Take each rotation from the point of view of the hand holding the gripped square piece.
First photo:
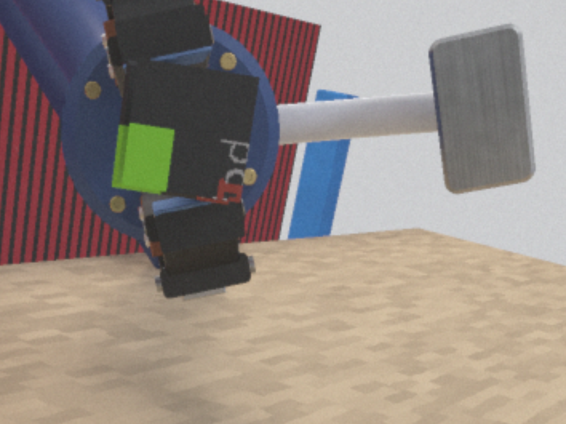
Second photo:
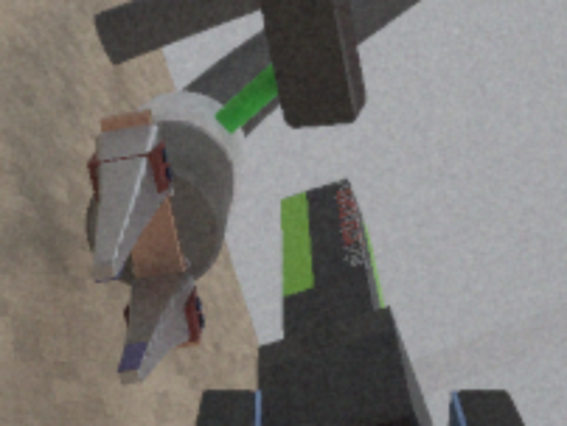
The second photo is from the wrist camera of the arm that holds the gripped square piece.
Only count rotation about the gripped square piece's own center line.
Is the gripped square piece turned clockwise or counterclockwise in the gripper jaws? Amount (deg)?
Counterclockwise, 20°

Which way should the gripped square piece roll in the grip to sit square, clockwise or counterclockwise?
Clockwise
